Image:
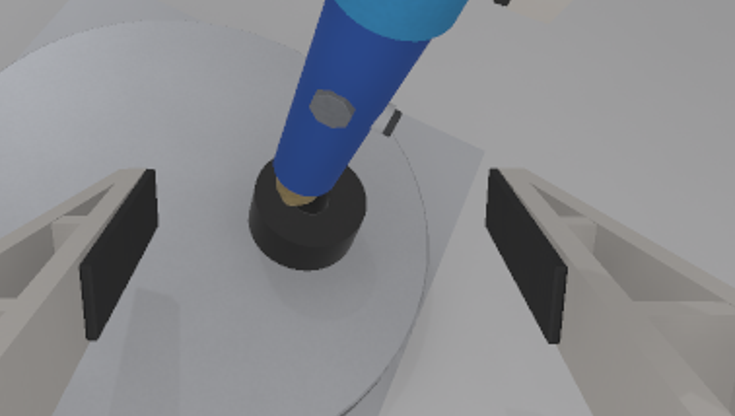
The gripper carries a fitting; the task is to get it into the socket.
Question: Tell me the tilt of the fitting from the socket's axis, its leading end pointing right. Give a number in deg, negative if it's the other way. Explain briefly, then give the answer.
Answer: Leading end at (291, 198)
30 mm back along its center line: (351, 73)
If it were straight, that would be at (330, 69)
The difference has a component of 21.1 px right
At about 8.27 px/mm, that's 21.1 / 8.27 = 2.6 mm
Its back end leans asin(2.6 / 30) = 5° that way, so its leading end points left
Final answer: -5
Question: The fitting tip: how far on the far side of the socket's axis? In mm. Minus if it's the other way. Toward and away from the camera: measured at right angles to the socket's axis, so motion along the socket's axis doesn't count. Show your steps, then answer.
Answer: Leading end at (291, 198), socket at (311, 196)
Gap along the axis ≈ 21.3 mm
Pushed straight in, it lands at (271, 261)
Its miss has a component of 74.3 px toward the camera
Scale that way ≈ 4.83 px/mm
Offset = 74.3 / 4.83 = 15.4 mm
Final answer: -15.4
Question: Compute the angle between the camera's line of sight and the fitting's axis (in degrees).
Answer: 34°
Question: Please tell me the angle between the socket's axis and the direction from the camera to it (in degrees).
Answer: 33°
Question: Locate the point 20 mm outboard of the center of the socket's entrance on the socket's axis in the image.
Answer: (333, 132)
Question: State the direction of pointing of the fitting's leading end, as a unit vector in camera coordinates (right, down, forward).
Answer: [-0.24, 0.49, 0.84]
